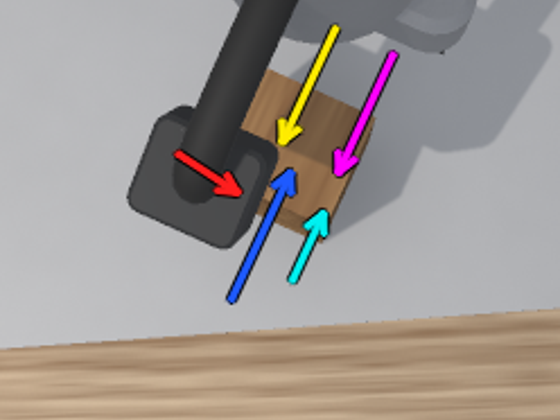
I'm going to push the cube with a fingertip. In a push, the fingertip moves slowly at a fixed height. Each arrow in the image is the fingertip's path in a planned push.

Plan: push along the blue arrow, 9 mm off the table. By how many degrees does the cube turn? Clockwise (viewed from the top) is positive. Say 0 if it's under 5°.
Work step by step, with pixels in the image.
The push goes from [231, 299] to [290, 172].
In the image, it goes mostly up.
The center of mass is at [294, 158]. Projected to the push's height, it's at [293, 164].
The push's line passes through the center of mass.
Pushing up, through the center of mass, slides it with almost no turn.
Answer: 0
